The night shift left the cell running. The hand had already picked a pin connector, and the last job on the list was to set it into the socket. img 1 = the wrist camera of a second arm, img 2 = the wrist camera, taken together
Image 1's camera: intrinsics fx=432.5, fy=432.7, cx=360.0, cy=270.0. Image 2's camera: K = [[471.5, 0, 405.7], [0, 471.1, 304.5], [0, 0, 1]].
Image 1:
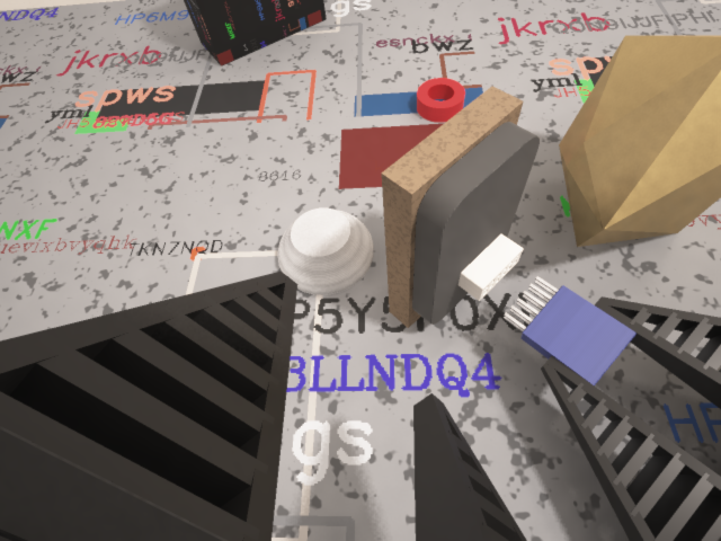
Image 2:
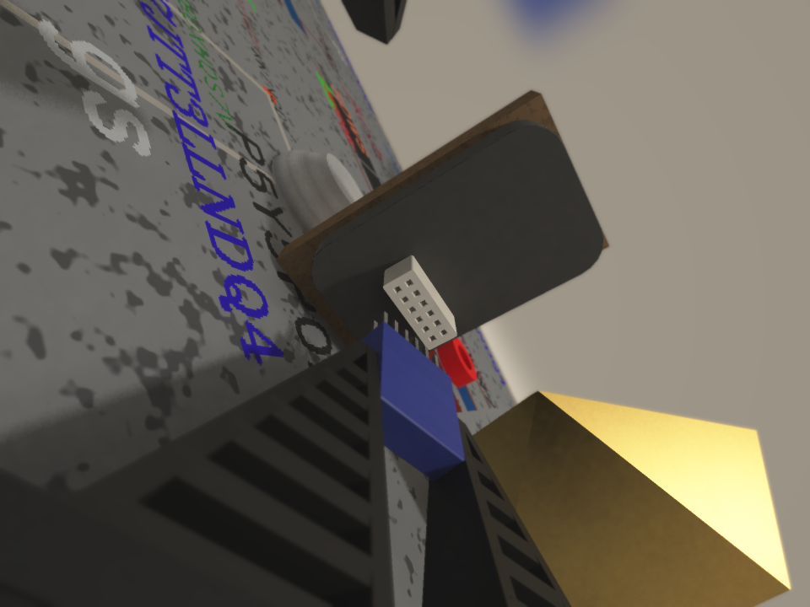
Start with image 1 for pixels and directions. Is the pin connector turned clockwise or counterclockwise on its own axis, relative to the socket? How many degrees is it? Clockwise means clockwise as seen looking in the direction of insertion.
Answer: 12.6 deg counterclockwise
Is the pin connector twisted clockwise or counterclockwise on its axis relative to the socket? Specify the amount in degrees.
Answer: 12.6 deg counterclockwise
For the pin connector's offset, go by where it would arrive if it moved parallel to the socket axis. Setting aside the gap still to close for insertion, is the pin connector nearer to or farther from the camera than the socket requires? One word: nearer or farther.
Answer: farther
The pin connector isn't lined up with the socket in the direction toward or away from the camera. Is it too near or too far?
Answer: Too far
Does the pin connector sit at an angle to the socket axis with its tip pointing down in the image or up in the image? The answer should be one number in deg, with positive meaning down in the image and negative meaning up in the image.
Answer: +0.7
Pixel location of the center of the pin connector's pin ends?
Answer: (520, 297)
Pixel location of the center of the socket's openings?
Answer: (501, 274)
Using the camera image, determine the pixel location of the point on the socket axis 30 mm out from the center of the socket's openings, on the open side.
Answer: (577, 328)
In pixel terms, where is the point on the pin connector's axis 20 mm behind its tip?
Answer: (571, 332)
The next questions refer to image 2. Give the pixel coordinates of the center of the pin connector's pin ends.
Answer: (405, 339)
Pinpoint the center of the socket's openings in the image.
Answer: (421, 311)
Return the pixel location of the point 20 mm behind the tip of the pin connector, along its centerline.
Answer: (407, 391)
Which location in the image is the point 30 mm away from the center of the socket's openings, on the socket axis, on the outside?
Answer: (425, 384)
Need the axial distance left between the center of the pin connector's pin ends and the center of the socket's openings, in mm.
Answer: 9.4
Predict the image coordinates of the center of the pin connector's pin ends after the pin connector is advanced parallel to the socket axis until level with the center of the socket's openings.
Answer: (405, 320)
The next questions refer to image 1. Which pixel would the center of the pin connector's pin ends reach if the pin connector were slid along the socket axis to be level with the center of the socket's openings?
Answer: (498, 281)
